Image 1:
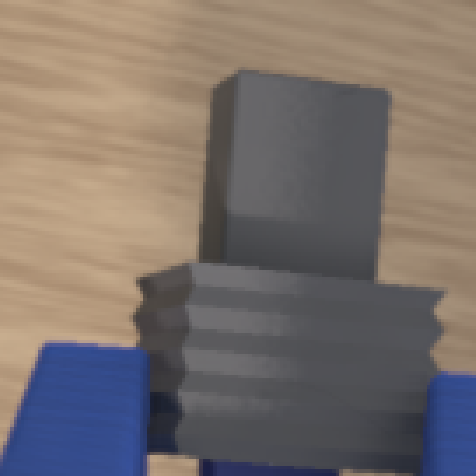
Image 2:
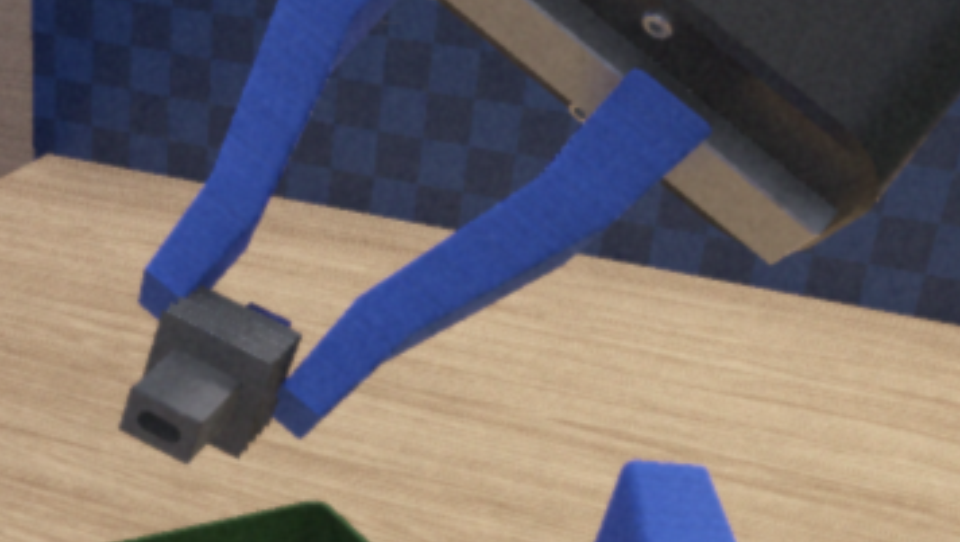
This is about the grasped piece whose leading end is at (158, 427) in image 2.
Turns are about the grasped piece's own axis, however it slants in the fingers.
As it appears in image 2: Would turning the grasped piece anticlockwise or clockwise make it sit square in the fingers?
clockwise

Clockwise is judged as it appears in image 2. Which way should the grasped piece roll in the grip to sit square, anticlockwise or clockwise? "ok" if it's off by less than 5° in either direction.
clockwise

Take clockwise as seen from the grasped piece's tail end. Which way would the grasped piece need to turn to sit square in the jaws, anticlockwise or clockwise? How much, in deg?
anticlockwise, 16°
